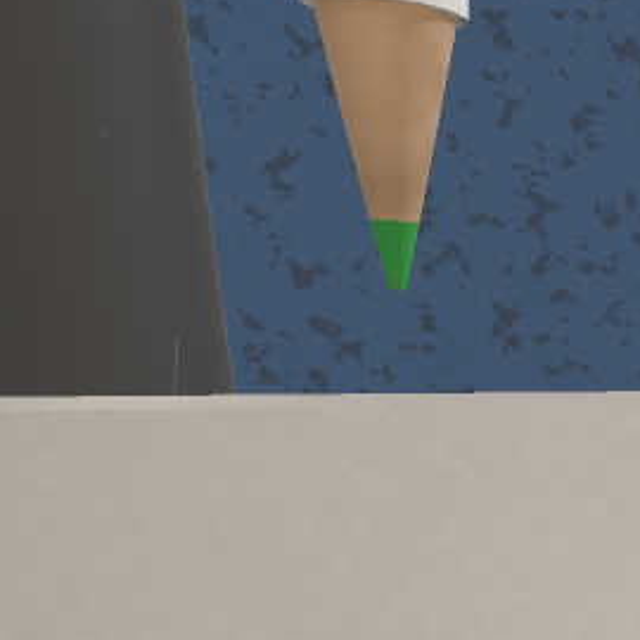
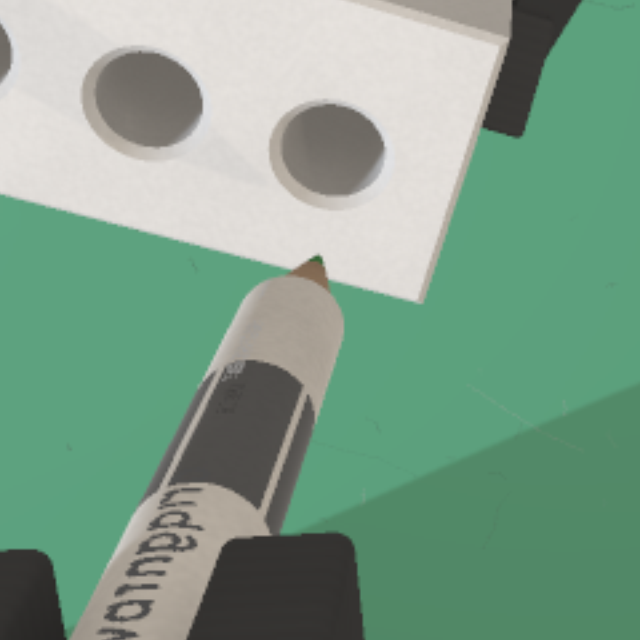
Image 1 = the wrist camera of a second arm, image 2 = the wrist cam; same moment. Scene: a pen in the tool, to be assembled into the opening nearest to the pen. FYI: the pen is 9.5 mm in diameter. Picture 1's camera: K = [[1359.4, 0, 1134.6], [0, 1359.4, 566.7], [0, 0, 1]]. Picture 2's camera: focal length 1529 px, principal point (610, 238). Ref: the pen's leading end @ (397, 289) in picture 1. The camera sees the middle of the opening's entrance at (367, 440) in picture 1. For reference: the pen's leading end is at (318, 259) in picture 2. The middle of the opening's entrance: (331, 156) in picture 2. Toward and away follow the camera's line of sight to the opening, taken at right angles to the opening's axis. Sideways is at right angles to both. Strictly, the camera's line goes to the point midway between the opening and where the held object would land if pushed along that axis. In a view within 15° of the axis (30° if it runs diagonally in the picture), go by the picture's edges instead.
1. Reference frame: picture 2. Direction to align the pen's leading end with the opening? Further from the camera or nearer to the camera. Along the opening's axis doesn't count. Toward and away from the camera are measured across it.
Nearer

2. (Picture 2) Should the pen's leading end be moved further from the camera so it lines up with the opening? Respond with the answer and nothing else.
No

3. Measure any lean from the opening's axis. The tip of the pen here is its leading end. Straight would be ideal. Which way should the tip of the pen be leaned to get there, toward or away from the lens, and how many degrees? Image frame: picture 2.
Toward the lens, 11.2°

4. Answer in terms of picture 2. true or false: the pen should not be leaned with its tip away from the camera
true
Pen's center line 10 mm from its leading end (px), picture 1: (391, 133)
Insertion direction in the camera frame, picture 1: [0.01, 1.00, -0.03]
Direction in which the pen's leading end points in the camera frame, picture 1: [-0.05, 0.99, 0.16]
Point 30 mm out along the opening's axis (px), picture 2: (289, 313)
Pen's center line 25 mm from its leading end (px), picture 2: (277, 358)
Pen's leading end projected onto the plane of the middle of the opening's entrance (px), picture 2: (331, 206)
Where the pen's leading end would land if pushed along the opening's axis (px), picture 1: (396, 451)
